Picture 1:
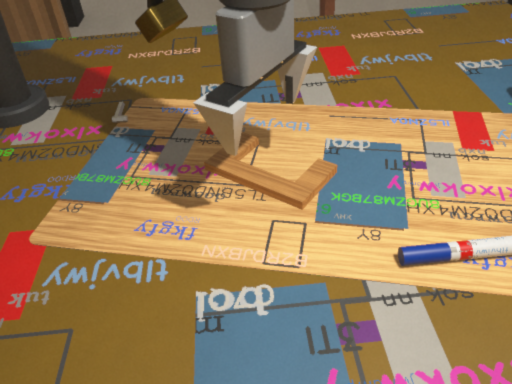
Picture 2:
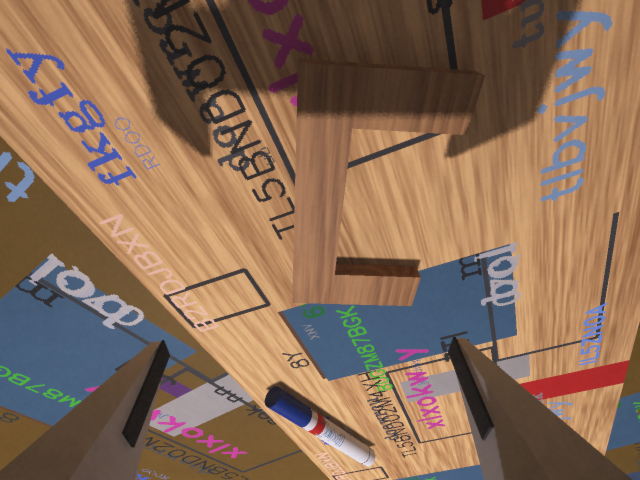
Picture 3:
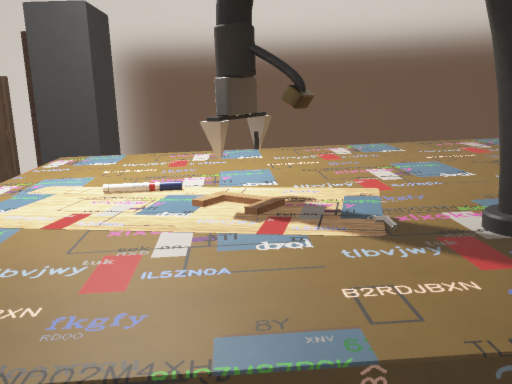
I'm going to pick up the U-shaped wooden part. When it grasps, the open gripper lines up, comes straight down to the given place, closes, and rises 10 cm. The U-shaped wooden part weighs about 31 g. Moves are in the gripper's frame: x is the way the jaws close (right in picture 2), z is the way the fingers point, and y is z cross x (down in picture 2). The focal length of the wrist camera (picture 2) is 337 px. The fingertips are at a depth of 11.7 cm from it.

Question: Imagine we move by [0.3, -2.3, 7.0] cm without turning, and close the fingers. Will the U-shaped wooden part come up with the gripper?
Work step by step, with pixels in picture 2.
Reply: Open fingertips: [213, 191] and [419, 191]
Their height above the table: 0.6 cm
Way in: clear.
The fingers overlap it by 0.4 cm from their tips.
Width at the pads: 2.2 cm
Once gripped, the pads press on it head-on.
Weight: about 31 g
Center of mass: [349, 207], 1.8 cm horizontally from the middle of where it's gripped
The pads can hold that.
Answer: Yes.
